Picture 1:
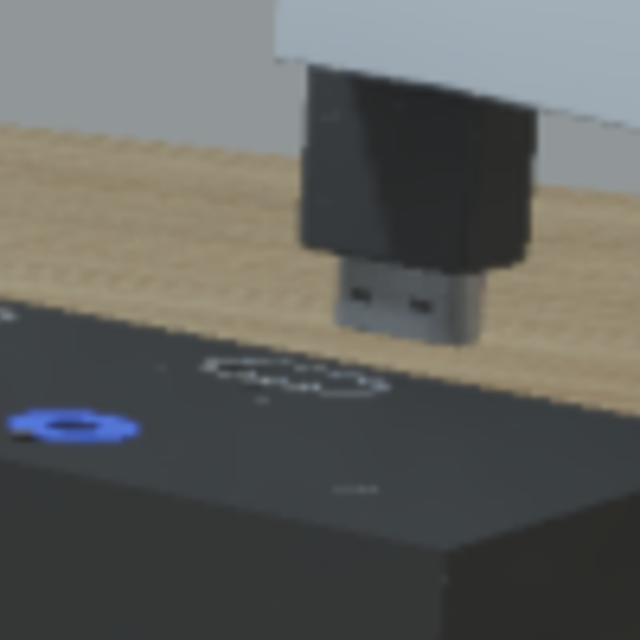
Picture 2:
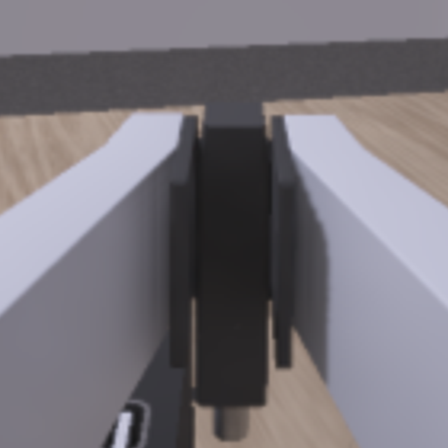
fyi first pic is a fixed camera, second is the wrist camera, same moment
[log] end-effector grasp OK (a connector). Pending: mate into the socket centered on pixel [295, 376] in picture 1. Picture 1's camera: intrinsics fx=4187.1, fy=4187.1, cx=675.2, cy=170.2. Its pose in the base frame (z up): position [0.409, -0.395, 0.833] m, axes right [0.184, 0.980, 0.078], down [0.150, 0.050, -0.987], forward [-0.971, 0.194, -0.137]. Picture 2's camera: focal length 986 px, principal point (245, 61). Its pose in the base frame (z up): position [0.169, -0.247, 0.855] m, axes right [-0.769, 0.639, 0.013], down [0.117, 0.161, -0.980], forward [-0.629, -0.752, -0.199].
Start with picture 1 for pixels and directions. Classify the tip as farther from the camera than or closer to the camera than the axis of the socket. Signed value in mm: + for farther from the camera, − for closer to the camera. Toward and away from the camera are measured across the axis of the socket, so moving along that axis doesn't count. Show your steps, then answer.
Picture 1: tip at (406, 333), socket at (295, 376)
Picture 2: tip at (230, 418), socket at (122, 426)
Let g be the gap along the axis, d the offset away from picture 1's camera, and s the offset to the right in picture 1
s ≈ 8.4 mm
In picture 1 it looks 3.9 mm out along the axis: 0.98 g + 0.19 d = 3.9
In picture 2 it looks 16.1 mm across the axis (right is positive): 0.9 d + 0.43 s = 16.1
Solving: g = 1.3 mm, d = 13.9 mm
=> 13.9
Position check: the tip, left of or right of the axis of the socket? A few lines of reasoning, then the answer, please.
Tip at (406, 333), socket at (295, 376)
Gap along the axis ≈ 1.3 mm
Pushed straight in, it lands at (405, 349)
Its miss has a component of 108.2 px right
Scale that way ≈ 12.92 px/mm
Offset = 108.2 / 12.92 = 8.4 mm
=> Right
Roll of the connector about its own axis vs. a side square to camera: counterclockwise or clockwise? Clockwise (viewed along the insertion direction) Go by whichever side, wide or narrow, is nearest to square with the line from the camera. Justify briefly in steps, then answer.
Across its tip, its midline runs from (339, 321) to (474, 346)
Square to the camera, that would run from (326, 328) to (486, 339)
So it's rolled about 32° clockwise
=> Clockwise
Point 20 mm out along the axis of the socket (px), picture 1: (312, 115)
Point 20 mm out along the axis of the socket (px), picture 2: (120, 302)
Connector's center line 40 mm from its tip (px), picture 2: (233, 162)
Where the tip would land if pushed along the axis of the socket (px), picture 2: (230, 426)
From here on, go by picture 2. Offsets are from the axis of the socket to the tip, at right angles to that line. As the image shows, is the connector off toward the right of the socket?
Yes
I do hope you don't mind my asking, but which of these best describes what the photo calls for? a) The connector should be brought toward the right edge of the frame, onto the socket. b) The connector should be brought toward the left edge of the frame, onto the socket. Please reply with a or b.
b
